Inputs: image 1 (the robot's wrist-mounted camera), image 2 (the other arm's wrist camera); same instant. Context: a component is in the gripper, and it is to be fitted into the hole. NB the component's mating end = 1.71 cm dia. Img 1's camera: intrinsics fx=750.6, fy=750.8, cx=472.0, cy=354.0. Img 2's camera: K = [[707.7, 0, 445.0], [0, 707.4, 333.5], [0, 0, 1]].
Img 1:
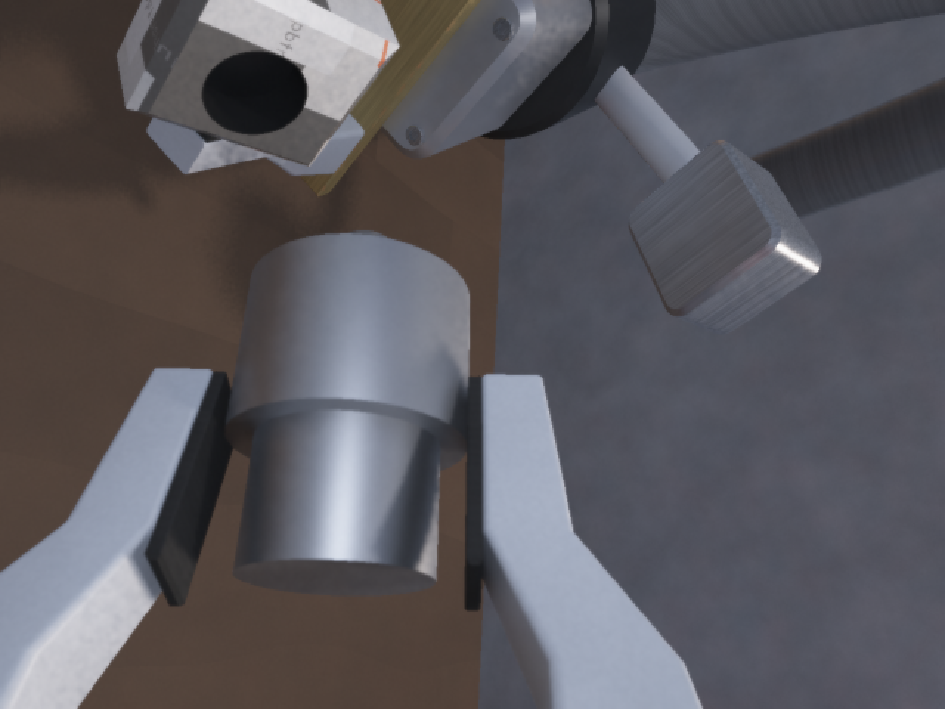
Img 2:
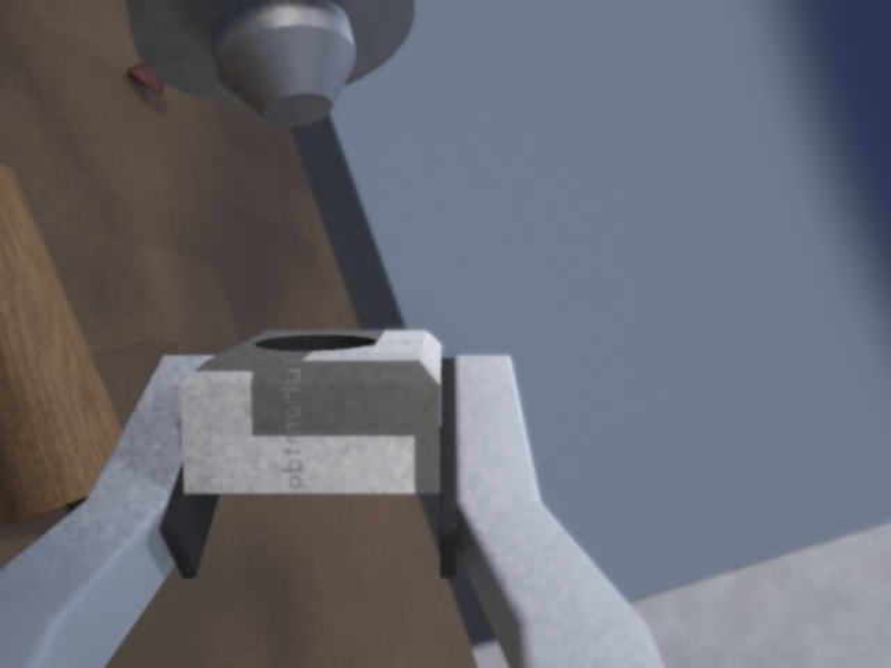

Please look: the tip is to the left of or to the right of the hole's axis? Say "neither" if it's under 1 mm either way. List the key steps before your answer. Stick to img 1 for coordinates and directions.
Tip at [366, 245], hole at [256, 95]
Gap along the axis ≈ 30.2 mm
Pushed straight in, it lands at [323, 116]
Its miss has a component of 58.3 px right
Scale that way ≈ 5.79 px/mm
Offset = 58.3 / 5.79 = 10.1 mm
So: right

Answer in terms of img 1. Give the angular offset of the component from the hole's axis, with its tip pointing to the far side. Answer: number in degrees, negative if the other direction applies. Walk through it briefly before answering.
If it were straight, the component would be seen about 53° from end-on
It's seen about 55° from end-on
Its back end leans 55 - 53 = 2° to the far side, so its tip points to the near side
So: -2

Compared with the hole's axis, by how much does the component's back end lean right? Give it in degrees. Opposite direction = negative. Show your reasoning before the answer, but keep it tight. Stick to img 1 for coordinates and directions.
Tip at [366, 245]
50 mm back along its center line: [338, 558]
If it were straight, that would be at [463, 536]
The difference has a component of 126.7 px left
At about 7.65 px/mm, that's 126.7 / 7.65 = 16.6 mm
Its back end leans asin(16.6 / 50) = 19° that way, so its tip points right
So: -19

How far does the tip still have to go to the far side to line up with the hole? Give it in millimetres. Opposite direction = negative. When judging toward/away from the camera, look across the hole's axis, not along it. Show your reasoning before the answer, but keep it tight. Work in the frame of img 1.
Img 1: tip at [366, 245], hole at [256, 95]
Img 2: tip at [298, 110], hole at [316, 342]
Let g be the gap along the axis, d the offset away from img 1's camera, and s the offset to the right in img 1
s ≈ 10.1 mm
In img 1 it looks 25.6 mm out along the axis: 0.66 g + 0.75 d - 0.04 s = 25.6
In img 2 it looks 28.2 mm out along the axis: 0.99 g - 0.07 d - 0.11 s = 28.2
Solving: g = 30.2 mm, d = 8.1 mm
So: -8.1
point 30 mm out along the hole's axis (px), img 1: [294, 231]
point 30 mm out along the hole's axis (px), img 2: [311, 129]
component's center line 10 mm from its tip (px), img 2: [281, 35]
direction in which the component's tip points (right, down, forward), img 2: [0.23, 0.97, -0.11]
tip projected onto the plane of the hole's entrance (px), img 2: [304, 356]
